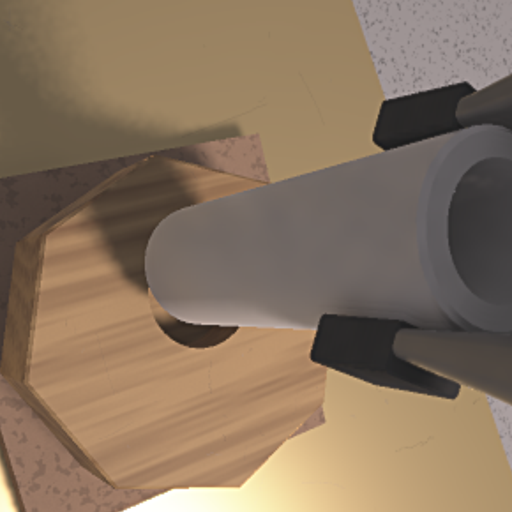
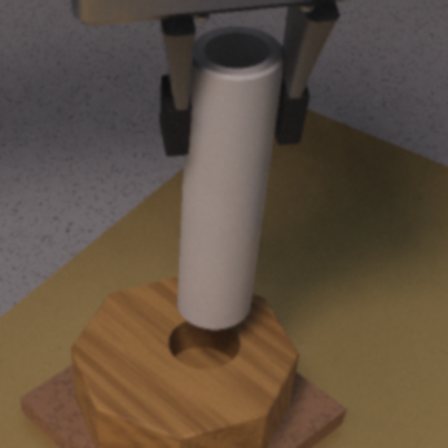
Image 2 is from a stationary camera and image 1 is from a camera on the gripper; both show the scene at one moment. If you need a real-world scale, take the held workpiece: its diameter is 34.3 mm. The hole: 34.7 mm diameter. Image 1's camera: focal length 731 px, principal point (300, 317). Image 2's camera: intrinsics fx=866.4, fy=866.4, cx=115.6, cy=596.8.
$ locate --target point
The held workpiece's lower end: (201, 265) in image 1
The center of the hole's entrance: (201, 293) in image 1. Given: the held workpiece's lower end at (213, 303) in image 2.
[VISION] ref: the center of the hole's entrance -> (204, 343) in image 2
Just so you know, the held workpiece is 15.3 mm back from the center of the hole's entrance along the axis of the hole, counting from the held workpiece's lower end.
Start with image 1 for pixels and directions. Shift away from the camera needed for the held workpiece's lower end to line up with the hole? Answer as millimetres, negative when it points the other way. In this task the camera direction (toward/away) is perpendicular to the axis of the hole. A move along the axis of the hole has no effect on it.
+6.5
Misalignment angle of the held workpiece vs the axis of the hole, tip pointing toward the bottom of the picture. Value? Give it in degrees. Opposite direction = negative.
0
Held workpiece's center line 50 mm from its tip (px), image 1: (291, 255)
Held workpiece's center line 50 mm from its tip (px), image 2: (222, 208)
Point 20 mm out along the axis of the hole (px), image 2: (206, 310)
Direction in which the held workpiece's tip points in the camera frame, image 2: [0.03, 0.50, 0.86]
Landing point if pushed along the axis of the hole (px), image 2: (211, 328)
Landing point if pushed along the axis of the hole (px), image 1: (180, 267)
